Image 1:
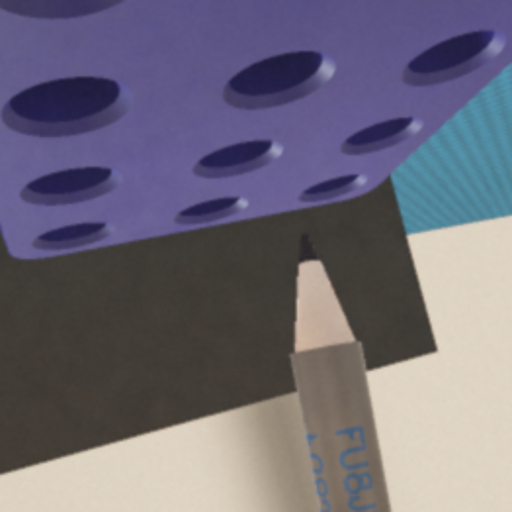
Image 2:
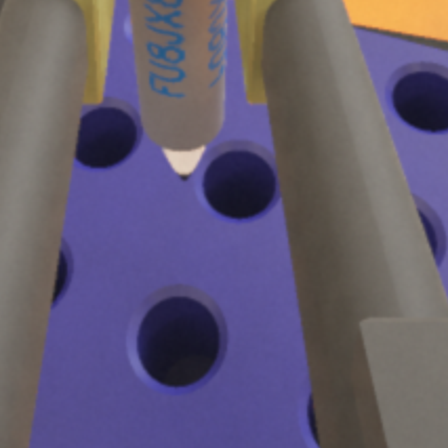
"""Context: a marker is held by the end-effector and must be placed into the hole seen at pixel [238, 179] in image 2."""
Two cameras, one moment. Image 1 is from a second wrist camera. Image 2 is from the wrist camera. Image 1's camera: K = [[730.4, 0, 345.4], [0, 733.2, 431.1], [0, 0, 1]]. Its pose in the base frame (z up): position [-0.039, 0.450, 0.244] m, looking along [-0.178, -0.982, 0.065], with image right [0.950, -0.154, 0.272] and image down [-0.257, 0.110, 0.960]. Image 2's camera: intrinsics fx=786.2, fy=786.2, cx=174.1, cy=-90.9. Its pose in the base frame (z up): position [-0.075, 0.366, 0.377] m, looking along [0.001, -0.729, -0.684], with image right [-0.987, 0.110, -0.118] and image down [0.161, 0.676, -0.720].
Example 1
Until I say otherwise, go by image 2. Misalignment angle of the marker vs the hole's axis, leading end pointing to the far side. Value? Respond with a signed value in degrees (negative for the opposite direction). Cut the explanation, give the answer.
1
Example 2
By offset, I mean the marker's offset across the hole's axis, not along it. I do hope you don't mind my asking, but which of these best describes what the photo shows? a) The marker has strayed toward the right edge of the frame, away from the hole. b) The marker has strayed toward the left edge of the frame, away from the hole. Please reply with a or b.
b
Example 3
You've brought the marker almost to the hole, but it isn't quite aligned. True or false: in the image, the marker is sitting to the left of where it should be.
True
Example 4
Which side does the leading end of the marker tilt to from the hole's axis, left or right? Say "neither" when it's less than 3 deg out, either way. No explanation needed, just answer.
Left
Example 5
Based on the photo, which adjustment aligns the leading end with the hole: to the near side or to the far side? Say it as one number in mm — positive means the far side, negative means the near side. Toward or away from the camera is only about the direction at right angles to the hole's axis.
10.1
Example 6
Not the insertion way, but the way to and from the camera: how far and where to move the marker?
10.1 mm farther from the camera
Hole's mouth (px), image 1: (238, 160)
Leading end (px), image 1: (304, 234)
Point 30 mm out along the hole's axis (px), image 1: (271, 276)
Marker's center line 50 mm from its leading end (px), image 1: (342, 441)
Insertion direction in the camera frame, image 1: [-0.27, -0.96, -0.06]
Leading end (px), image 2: (184, 177)
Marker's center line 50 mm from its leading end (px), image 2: (179, 47)
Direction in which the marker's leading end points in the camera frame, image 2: [0.03, 0.72, 0.69]
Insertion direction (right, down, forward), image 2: [0.12, 0.72, 0.68]
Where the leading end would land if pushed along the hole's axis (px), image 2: (195, 225)
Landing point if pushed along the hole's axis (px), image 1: (275, 131)
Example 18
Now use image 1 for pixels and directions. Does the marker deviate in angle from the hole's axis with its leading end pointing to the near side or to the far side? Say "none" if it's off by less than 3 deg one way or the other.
none
